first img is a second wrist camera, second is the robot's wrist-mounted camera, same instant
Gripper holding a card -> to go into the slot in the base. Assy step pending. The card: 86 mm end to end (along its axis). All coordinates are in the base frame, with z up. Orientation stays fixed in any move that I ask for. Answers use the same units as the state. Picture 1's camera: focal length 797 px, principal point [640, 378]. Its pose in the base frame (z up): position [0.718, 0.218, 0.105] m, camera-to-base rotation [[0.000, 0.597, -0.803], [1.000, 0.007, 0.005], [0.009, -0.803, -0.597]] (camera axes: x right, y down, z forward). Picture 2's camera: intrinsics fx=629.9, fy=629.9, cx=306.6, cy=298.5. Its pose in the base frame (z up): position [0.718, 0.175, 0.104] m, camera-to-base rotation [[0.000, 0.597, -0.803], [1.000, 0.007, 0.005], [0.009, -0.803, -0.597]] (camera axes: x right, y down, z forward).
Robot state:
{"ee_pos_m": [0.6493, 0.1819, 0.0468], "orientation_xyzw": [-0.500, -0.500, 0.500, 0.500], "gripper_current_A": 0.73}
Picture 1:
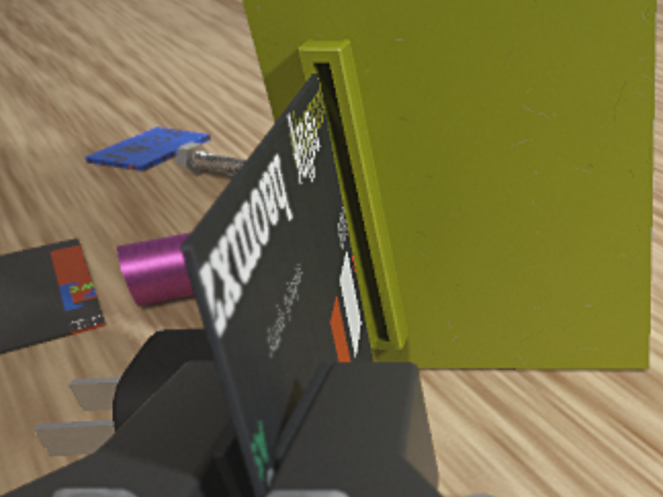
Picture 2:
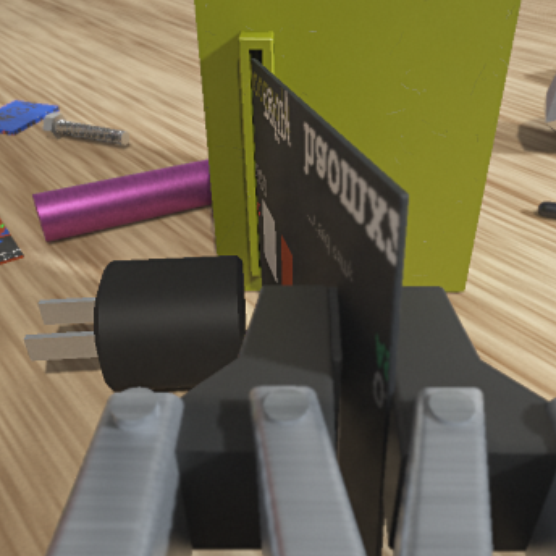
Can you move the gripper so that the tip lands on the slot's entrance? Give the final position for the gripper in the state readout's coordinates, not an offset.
[0.6434, 0.1819, 0.0468]
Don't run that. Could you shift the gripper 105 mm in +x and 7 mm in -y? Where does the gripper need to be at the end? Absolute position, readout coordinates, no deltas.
[0.7543, 0.1749, 0.0468]
